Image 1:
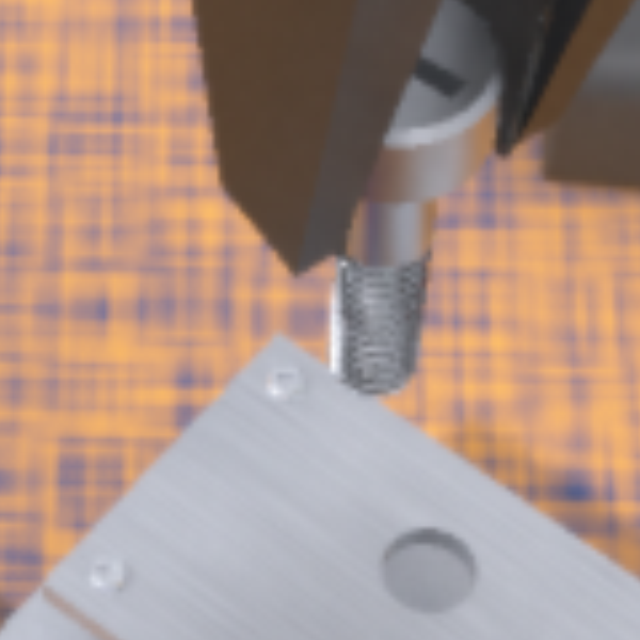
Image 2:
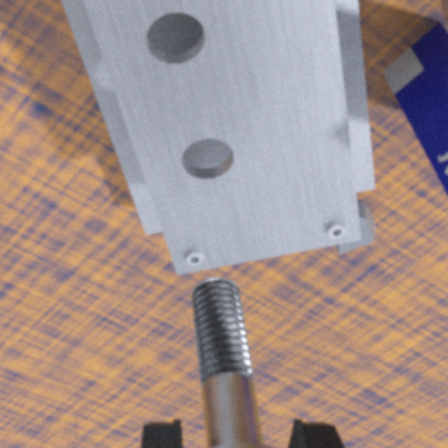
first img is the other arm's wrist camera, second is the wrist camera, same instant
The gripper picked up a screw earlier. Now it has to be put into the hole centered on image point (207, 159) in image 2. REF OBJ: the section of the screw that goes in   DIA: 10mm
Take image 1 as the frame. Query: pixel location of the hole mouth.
(429, 570)
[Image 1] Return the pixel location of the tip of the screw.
(372, 363)
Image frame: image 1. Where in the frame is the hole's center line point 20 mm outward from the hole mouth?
(452, 479)
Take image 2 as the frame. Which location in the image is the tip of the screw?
(214, 290)
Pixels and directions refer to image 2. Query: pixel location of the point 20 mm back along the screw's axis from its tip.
(226, 379)
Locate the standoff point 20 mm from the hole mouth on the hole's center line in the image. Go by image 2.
(218, 224)
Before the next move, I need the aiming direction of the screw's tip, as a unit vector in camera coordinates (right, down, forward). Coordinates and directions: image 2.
[-0.01, -0.66, 0.75]
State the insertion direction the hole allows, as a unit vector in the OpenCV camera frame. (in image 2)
[0.00, -0.61, 0.79]
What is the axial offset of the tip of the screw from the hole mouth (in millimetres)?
23.9
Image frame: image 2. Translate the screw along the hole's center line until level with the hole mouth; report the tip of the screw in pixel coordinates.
(203, 210)
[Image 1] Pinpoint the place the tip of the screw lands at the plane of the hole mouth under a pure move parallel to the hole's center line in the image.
(351, 480)
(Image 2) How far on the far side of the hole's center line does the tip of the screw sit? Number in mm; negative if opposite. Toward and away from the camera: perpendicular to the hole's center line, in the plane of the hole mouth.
14.8
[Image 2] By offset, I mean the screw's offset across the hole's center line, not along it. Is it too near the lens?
No
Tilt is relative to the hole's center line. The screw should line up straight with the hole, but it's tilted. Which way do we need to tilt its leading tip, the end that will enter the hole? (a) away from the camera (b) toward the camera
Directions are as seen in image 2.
a
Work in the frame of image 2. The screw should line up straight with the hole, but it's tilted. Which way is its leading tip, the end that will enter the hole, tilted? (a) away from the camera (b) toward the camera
b
